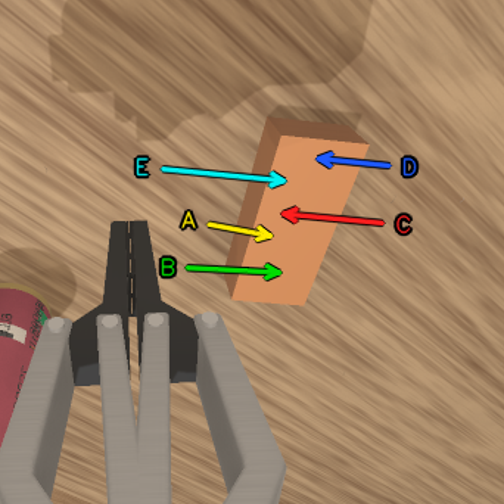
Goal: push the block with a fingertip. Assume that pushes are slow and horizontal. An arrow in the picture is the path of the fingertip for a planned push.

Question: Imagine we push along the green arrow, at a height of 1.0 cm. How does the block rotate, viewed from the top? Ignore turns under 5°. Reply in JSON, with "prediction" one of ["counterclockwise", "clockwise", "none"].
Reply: {"prediction": "counterclockwise"}
